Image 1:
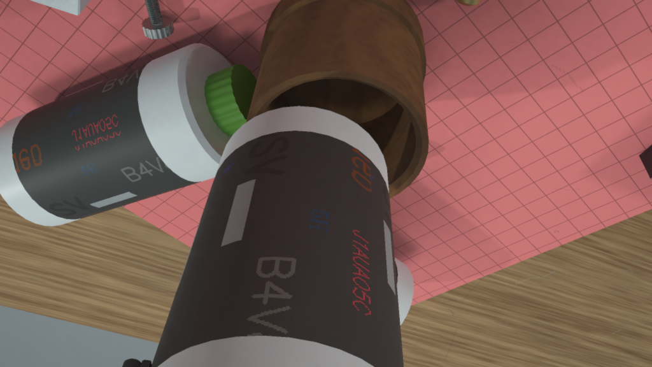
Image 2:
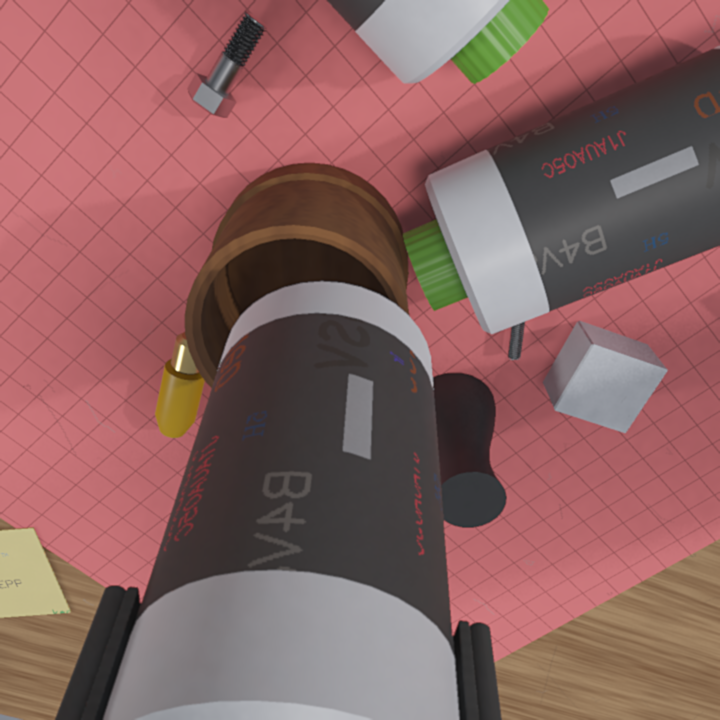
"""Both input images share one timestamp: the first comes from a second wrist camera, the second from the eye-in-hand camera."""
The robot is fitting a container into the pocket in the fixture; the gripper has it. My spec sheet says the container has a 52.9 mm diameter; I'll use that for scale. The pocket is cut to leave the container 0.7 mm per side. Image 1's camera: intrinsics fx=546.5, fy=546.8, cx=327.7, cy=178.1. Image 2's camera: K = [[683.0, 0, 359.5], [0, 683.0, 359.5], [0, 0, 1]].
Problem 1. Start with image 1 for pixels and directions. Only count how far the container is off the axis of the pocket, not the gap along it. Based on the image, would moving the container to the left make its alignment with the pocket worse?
Yes

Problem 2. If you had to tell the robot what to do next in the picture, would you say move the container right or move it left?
I'd say move it right.

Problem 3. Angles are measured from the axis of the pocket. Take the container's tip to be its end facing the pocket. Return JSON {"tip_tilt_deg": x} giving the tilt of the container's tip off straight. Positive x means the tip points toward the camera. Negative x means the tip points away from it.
{"tip_tilt_deg": -8}
